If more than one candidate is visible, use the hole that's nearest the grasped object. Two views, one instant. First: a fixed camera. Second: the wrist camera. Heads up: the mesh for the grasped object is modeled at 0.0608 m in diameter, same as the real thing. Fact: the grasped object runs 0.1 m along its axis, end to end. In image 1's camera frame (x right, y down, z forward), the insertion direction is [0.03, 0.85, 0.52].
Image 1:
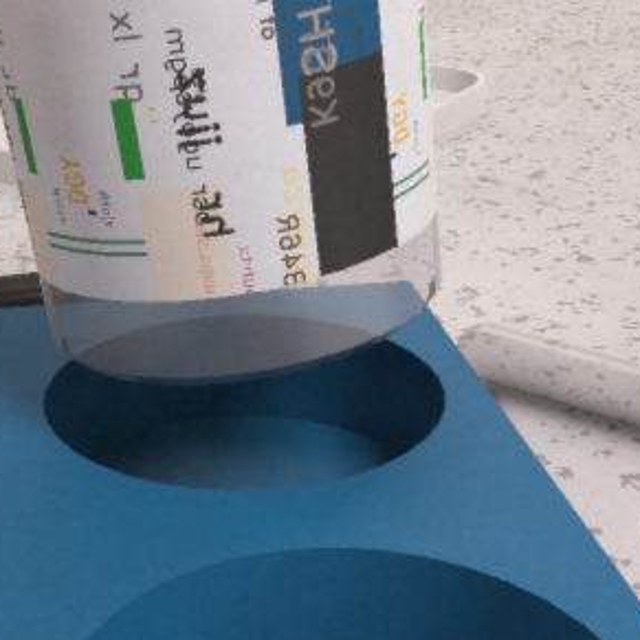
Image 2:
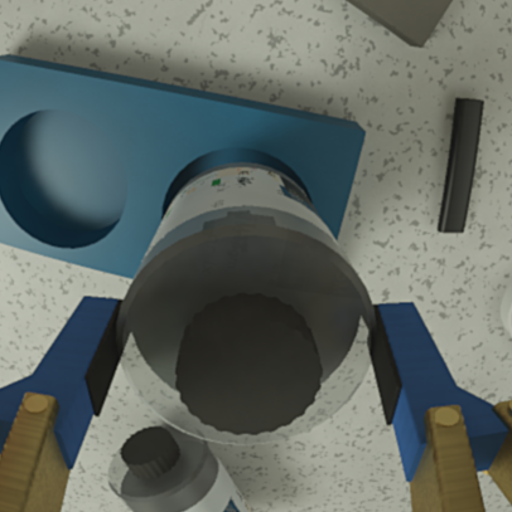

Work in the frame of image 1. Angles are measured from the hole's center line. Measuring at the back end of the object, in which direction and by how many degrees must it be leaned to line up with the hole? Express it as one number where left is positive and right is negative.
-7.5°
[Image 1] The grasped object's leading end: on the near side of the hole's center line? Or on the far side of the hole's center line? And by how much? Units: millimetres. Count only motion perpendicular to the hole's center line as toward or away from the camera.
2.4 mm to the far side
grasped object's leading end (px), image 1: (244, 306)
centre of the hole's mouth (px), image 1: (242, 390)
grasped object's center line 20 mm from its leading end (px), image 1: (226, 180)
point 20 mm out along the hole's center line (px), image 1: (241, 272)
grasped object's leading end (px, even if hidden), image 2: (241, 237)
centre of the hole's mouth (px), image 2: (237, 222)
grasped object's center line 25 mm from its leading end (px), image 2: (242, 259)
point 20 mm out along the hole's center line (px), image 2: (234, 242)
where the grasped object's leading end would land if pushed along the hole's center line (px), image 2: (242, 224)
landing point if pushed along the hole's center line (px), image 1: (245, 384)
